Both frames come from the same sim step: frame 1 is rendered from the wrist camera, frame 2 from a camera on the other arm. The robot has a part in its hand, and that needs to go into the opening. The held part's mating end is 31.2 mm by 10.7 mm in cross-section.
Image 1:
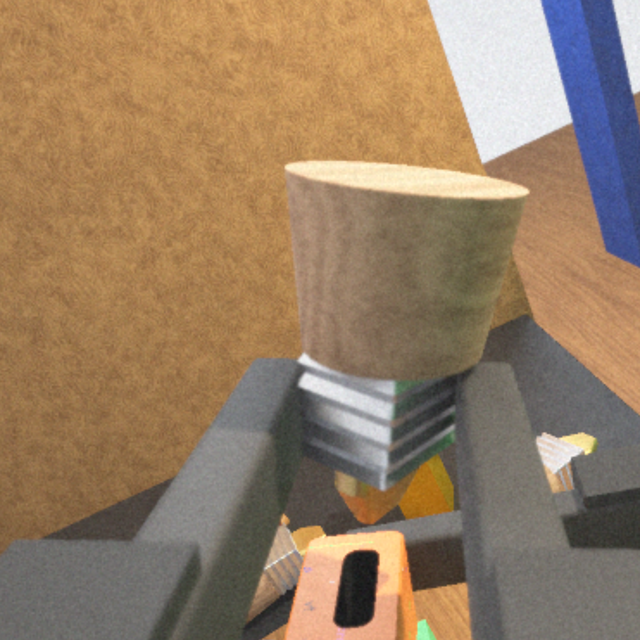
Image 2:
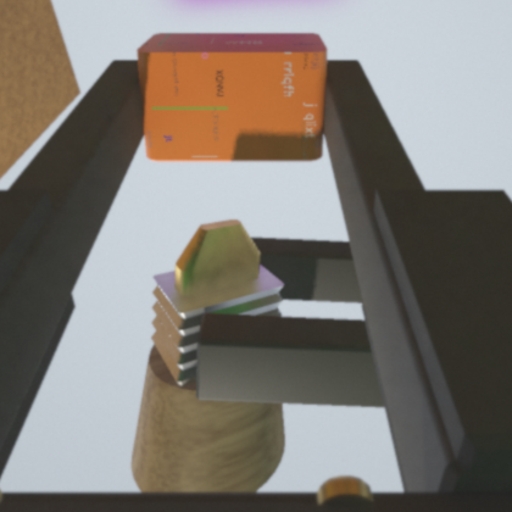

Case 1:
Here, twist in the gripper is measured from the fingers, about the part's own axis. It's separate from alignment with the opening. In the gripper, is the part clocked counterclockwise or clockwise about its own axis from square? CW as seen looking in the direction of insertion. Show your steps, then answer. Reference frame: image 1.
Across its tip, its midline runs from (370, 505) to (386, 513)
Square in the fingers, that would run from (368, 508) to (388, 510)
So it's rolled about 31° clockwise
So: clockwise

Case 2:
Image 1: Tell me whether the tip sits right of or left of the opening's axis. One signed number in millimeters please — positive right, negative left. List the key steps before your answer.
Tip at (378, 509), opening at (357, 585)
Gap along the axis ≈ 25.6 mm
Pushed straight in, it lands at (391, 582)
Its miss has a component of 33.6 px right
Scale that way ≈ 3.54 px/mm
Offset = 33.6 / 3.54 = 9.5 mm
So: +9.5

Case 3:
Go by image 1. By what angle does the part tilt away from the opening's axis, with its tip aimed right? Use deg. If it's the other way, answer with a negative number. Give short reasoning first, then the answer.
Tip at (378, 509)
50 mm back along its center line: (396, 330)
If it were straight, that would be at (347, 334)
The difference has a component of 48.6 px right
At about 4.28 px/mm, that's 48.6 / 4.28 = 11.4 mm
Its back end leans asin(11.4 / 50) = 13° that way, so its tip points left
So: -13

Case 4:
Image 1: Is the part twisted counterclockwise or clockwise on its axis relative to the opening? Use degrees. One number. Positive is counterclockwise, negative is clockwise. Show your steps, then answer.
Across its tip, its midline runs from (370, 505) to (386, 513)
Matched to the opening, that would run from (368, 508) to (388, 510)
So it's rolled about 31° clockwise
So: -31
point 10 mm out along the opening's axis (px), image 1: (352, 558)
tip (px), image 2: (220, 224)
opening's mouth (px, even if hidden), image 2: (221, 146)
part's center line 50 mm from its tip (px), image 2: (214, 357)
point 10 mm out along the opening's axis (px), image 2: (222, 171)
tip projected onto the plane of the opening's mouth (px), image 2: (218, 158)
